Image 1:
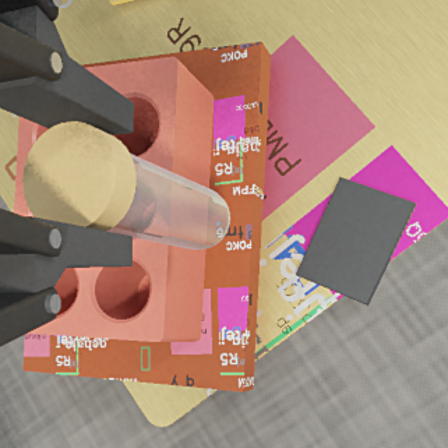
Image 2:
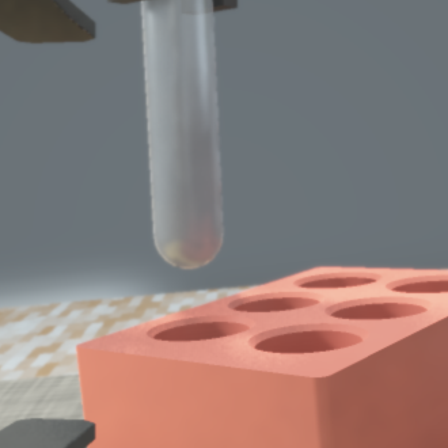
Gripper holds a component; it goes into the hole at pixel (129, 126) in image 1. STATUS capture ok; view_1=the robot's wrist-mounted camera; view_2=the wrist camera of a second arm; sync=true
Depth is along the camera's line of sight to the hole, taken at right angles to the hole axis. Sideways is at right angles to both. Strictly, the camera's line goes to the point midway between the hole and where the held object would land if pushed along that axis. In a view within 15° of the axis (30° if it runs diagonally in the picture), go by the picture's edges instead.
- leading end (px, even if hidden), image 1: (209, 222)
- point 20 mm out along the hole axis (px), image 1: (109, 114)
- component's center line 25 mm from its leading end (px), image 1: (186, 215)
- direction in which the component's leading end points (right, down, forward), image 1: [0.46, -0.02, 0.89]
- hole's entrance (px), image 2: (201, 327)
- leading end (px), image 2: (190, 267)
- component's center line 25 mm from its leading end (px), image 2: (186, 199)
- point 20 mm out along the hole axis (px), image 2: (194, 260)
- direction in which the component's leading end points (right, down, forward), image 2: [0.05, 0.99, 0.09]
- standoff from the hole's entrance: 0.0086 m
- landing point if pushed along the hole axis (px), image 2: (192, 290)
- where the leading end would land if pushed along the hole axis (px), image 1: (215, 225)

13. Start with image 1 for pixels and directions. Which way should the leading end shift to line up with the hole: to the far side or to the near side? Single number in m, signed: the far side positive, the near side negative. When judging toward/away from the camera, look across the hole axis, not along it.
0.0613

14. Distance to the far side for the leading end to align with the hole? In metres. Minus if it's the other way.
0.0613

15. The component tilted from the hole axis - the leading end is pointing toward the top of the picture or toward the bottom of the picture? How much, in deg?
up, 3°

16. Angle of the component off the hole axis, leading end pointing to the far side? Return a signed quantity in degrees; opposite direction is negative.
0

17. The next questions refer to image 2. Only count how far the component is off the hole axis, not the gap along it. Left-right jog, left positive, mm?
-1.6 mm
